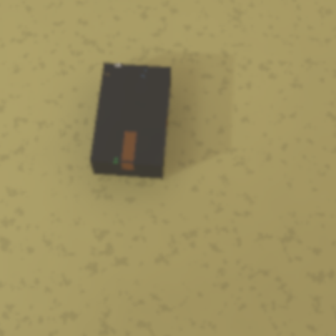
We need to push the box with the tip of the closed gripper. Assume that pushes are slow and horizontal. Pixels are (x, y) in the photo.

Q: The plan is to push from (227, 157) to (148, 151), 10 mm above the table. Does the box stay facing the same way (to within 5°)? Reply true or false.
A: false
